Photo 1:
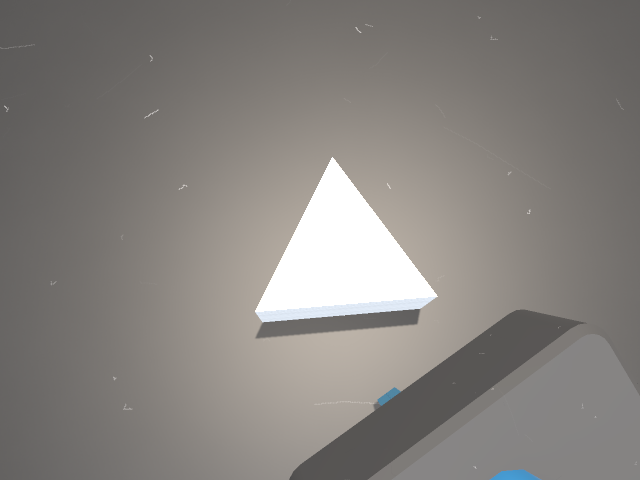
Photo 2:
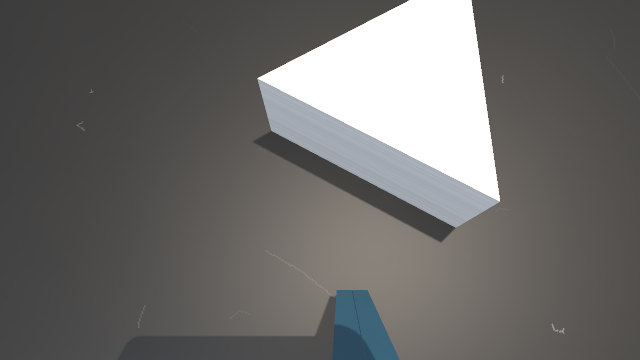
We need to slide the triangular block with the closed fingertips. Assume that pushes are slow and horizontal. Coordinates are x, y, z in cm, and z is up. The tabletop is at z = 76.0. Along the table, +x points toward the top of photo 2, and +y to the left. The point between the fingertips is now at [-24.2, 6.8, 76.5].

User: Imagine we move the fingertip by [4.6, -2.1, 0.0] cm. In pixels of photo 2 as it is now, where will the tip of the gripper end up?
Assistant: [409, 168]

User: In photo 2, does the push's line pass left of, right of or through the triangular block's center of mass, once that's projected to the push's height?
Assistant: Right of it

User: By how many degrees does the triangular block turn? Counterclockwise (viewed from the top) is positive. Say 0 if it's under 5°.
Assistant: 18
